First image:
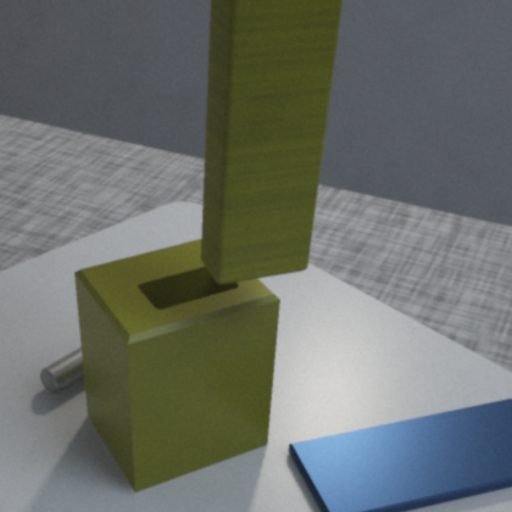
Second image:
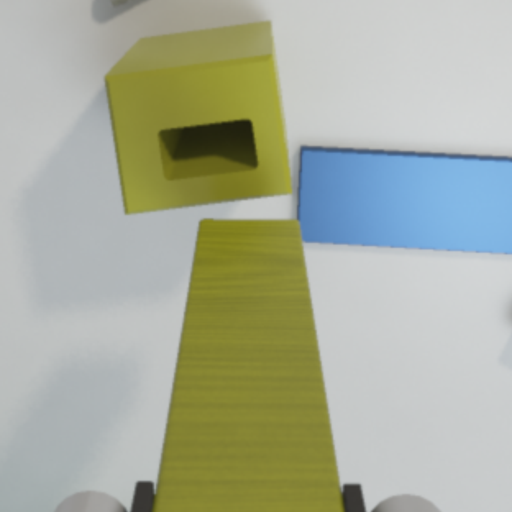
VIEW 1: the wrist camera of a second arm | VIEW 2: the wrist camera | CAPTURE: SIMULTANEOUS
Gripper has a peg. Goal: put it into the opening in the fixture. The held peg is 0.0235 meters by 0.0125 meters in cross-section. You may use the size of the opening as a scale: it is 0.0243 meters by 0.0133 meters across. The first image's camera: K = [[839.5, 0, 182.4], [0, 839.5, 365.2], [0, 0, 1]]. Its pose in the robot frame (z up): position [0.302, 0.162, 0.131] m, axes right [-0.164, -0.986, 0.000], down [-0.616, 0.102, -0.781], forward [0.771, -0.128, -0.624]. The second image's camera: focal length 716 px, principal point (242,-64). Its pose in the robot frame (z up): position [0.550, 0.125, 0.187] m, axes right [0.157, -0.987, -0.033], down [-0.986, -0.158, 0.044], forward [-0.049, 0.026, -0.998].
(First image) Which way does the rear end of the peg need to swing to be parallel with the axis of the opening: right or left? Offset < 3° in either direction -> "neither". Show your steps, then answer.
Leading end at (253,267)
50 mm back along its center line: (271,57)
If it were straight, that would be at (266,58)
The difference has a component of 4.9 px right
At about 4.9 px/mm, that's 4.9 / 4.9 = 1.0 mm
Its rear end leans asin(1.0 / 50) = 1° that way, so its leading end points left
=> neither
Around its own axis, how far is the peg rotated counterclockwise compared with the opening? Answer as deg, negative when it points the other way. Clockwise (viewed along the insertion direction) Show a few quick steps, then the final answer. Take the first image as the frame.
Across its leading end, its midline runs from (212,273) to (293,260)
Matched to the opening, that would run from (215,276) to (290,257)
So it's rolled about 8° clockwise
=> -8
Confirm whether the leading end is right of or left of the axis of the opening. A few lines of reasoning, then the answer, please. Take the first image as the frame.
Leading end at (253,267), opening at (188,286)
Gap along the axis ≈ 13.9 mm
Pushed straight in, it lands at (250,314)
Its miss has a component of 63.2 px right
Scale that way ≈ 3.88 px/mm
Offset = 63.2 / 3.88 = 16.3 mm
=> Right
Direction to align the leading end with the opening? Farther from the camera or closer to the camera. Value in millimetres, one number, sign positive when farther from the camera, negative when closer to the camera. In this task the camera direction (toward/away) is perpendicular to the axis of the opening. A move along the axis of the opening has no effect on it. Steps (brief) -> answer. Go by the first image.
The first image: leading end at (253,267), opening at (188,286)
The second image: leading end at (249,242), opening at (208,149)
Let g be the gap along the axis, d the offset away from the first image's camera, and s the offset to the right in the first image
s ≈ 16.3 mm
In the first image it looks 4.6 mm out along the axis: 0.84 g + 0.55 d - 0.02 s = 4.6
In the second image it looks 18.1 mm out along the axis: 0.34 g - 0.93 d + 0.13 s = 18.1
Solving: g = 13.8 mm, d = -12.1 mm
=> 12.1
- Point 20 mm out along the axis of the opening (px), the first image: (188,218)
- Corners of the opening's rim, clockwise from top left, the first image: (136,284), (216,263), (240,287), (157,310)
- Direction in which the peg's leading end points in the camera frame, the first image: [-0.02, 0.79, 0.62]
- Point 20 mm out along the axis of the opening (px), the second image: (200,180)
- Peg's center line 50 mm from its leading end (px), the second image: (248,385)
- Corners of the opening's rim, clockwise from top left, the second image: (156,130), (251,117), (259,169), (164,181)
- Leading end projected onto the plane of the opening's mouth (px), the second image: (250,217)
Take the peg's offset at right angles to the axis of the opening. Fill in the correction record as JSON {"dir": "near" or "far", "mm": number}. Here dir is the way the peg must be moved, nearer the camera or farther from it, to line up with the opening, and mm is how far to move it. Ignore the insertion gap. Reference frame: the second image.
{"dir": "near", "mm": 15.6}
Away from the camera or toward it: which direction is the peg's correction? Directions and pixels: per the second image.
Toward the camera.
